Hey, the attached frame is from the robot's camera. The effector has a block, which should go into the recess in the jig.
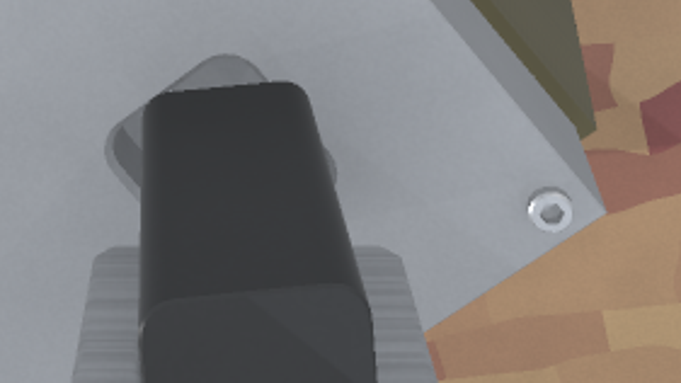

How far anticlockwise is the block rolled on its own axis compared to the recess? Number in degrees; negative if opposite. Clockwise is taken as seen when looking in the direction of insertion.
-34
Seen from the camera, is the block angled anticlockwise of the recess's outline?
No
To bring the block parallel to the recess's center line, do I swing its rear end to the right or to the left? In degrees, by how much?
Left, 6°
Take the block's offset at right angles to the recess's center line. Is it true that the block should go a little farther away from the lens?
Yes
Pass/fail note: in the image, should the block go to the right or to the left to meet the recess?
To the left
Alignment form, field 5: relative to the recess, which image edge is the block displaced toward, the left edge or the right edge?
Right edge
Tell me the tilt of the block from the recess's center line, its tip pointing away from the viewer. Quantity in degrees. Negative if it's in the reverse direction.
6
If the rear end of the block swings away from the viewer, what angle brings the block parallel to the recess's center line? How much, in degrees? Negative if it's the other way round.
6
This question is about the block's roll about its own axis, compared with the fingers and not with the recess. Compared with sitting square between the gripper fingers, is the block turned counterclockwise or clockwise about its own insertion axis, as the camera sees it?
Counterclockwise
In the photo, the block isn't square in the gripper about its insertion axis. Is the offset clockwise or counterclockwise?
Counterclockwise
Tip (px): (231, 166)
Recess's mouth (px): (219, 162)
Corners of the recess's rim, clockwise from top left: (98, 146), (231, 48), (342, 179), (208, 272)
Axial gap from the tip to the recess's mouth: 2.3 mm
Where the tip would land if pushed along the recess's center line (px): (232, 157)
